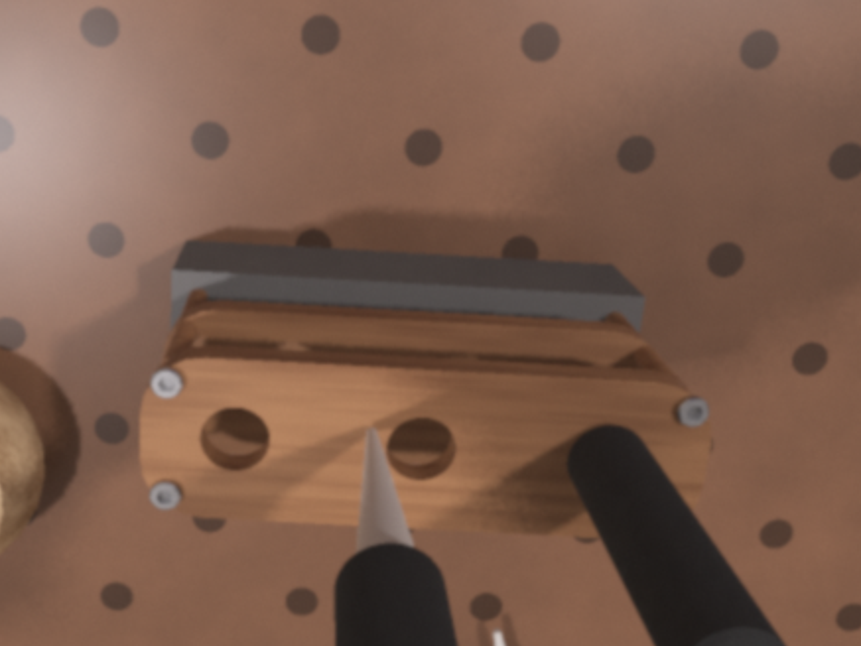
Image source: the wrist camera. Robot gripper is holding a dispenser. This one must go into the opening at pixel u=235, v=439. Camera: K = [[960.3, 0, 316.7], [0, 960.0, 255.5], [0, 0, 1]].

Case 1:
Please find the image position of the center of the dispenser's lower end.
[371, 432]

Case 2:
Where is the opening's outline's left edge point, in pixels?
[200, 438]

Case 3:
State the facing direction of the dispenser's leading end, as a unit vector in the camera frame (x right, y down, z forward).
[0.00, -0.27, 0.96]

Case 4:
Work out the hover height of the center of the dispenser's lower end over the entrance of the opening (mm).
2 mm

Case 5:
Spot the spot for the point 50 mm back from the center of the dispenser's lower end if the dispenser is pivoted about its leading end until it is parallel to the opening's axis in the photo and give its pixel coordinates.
[389, 582]

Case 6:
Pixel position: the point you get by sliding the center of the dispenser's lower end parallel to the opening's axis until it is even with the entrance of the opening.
[371, 427]

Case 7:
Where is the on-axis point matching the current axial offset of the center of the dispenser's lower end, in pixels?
[234, 444]

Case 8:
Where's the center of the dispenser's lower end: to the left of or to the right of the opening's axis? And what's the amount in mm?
right, 28 mm

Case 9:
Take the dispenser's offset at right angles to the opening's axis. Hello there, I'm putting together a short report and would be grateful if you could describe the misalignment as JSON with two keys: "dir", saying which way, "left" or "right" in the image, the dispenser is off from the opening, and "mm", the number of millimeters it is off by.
{"dir": "right", "mm": 28}

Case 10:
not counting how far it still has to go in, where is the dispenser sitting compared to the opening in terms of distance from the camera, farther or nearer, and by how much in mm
nearer, 4 mm
